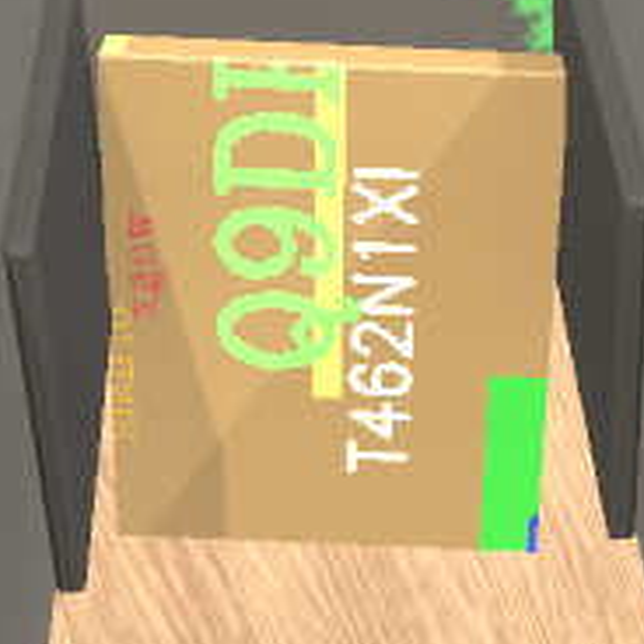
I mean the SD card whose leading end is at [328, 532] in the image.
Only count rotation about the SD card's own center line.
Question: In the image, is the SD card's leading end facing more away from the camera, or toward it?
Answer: Away

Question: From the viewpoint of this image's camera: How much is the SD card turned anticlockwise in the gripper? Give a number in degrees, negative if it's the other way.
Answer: -7
